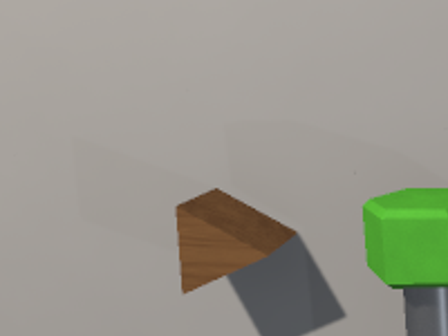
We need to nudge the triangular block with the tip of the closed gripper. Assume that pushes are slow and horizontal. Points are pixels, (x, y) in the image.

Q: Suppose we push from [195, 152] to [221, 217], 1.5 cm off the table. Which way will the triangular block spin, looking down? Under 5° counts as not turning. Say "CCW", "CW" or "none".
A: CCW
